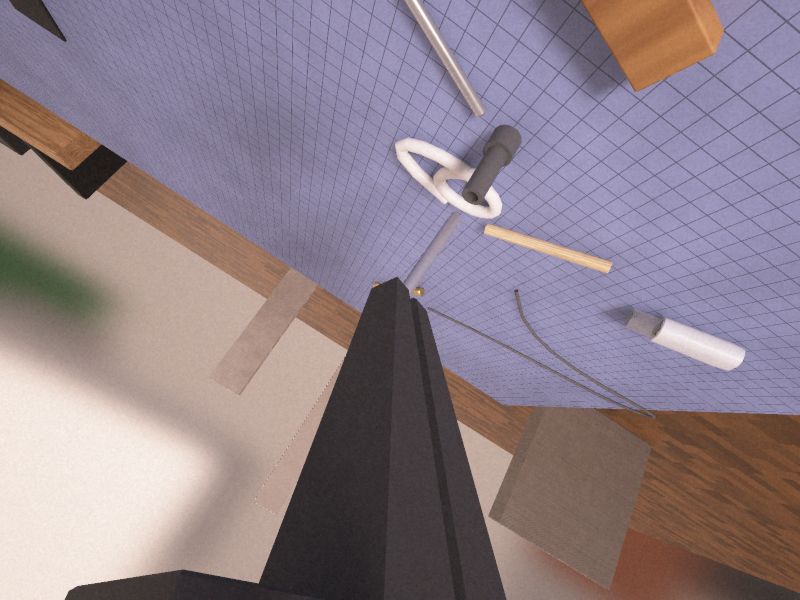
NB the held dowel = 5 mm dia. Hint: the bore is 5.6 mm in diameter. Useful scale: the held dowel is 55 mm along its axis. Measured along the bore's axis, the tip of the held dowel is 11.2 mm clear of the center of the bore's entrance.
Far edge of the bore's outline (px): (469, 200)
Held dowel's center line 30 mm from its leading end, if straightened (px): (421, 274)

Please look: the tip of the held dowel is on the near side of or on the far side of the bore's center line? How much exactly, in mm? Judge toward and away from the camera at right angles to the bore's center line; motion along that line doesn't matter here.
Far side, 0.4 mm

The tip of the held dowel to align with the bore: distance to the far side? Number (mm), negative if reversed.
-0.4
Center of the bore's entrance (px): (471, 196)
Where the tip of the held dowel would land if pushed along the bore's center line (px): (469, 195)
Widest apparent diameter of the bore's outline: 14 px
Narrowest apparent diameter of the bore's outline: 9 px
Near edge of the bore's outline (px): (474, 192)

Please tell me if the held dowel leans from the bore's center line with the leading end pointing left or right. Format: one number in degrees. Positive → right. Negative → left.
+3

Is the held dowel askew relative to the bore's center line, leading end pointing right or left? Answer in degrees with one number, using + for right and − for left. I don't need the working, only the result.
+3

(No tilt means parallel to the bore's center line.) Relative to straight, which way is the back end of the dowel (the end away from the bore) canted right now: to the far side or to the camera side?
Camera side

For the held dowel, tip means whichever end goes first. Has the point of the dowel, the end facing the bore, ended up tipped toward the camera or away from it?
Away from it
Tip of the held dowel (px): (457, 215)
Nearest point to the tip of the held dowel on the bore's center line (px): (459, 216)
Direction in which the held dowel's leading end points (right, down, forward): [0.52, -0.76, 0.39]
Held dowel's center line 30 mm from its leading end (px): (419, 270)
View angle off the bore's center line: 52°
